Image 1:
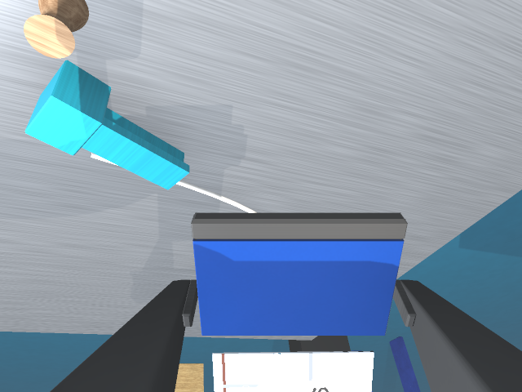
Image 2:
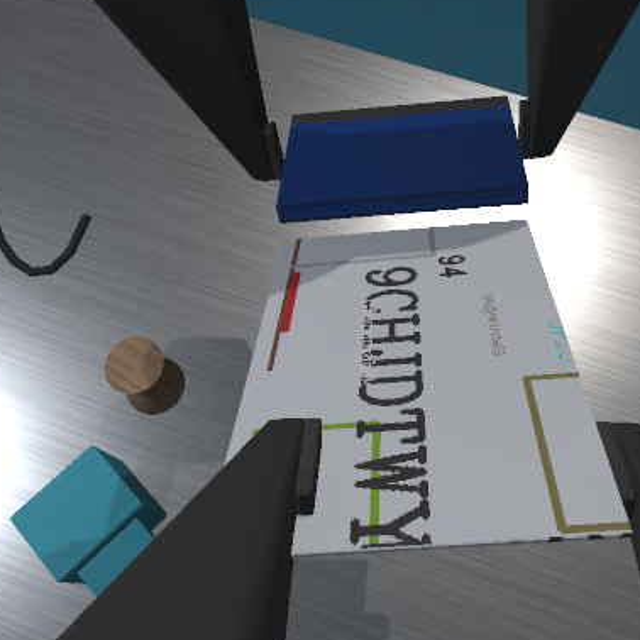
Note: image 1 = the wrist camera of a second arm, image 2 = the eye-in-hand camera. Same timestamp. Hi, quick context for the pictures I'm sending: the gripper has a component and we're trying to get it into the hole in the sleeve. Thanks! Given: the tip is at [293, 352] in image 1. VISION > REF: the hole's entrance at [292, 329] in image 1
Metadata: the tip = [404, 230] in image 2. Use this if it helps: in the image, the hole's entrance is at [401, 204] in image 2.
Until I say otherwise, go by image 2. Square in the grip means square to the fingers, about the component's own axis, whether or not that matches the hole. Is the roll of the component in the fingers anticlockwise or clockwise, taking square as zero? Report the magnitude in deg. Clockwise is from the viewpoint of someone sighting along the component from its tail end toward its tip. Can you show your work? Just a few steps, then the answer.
Across its tip, its midline runs from [290, 240] to [520, 220]
Square in the fingers, that would run from [288, 229] to [519, 232]
So it's rolled about 6° anticlockwise
Final answer: 6 degrees anticlockwise
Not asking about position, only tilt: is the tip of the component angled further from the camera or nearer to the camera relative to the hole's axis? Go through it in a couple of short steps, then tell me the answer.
Tip at [404, 230]
50 mm back along its center line: [407, 370]
If it were straight, that would be at [408, 413]
The difference has a component of 38.3 px nearer to the camera
At about 3.81 px/mm, that's 38.3 / 3.81 = 10.1 mm
Its tail end leans asin(10.1 / 50) = 12° that way, so its tip points further from the camera
Final answer: Further
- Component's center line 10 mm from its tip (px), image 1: [292, 377]
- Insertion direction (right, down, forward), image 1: [0.00, -0.90, -0.44]
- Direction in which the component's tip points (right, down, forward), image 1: [-0.01, -0.97, -0.25]
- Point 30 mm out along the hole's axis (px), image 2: [403, 294]
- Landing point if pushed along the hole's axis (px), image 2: [403, 203]
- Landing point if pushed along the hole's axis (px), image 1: [294, 329]
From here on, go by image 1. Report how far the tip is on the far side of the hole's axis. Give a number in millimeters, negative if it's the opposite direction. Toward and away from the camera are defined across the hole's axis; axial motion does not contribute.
-0.3
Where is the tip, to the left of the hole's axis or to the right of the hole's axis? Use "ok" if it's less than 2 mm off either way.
ok
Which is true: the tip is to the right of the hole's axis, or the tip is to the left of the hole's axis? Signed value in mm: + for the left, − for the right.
-0.4
